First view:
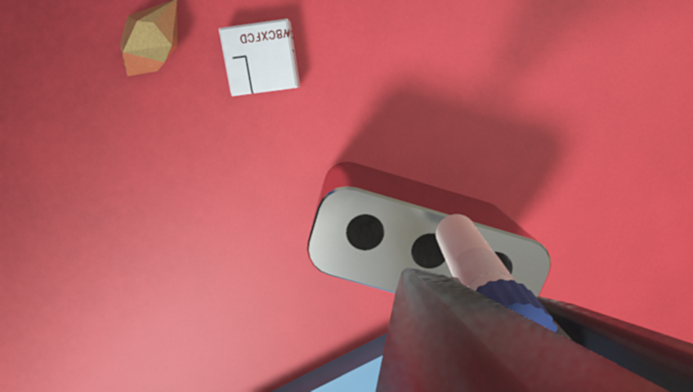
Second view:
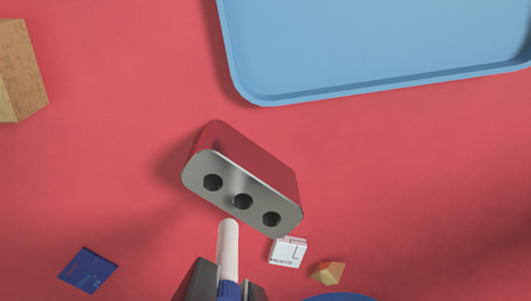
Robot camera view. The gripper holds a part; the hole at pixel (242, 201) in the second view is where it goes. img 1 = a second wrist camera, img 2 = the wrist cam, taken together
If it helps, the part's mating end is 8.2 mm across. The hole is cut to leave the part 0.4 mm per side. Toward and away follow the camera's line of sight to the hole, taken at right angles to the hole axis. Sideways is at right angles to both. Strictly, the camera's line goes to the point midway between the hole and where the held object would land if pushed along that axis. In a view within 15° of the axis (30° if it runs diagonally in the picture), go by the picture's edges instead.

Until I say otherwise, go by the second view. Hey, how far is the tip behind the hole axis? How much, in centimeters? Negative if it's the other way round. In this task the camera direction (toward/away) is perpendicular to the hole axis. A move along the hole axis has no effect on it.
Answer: 0.67

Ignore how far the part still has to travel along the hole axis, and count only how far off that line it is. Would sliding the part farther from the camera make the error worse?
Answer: Yes

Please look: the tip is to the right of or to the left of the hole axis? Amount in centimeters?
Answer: 0.53 cm left

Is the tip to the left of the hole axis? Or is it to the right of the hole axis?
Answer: left

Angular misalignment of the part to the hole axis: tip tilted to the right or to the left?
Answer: left
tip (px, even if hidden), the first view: x=454, y=231
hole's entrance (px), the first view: x=430, y=251
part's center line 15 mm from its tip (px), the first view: x=470, y=259
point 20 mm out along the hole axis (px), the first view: x=449, y=289
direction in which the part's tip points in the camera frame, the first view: [0.05, -0.26, 0.96]
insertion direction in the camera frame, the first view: [0.00, -0.25, 0.97]
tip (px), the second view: x=228, y=225
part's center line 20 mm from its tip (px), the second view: x=226, y=260
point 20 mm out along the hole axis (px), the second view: x=241, y=232
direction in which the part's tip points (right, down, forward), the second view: [-0.07, -0.46, 0.89]
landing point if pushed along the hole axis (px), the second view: x=229, y=212
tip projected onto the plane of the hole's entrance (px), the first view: x=446, y=219
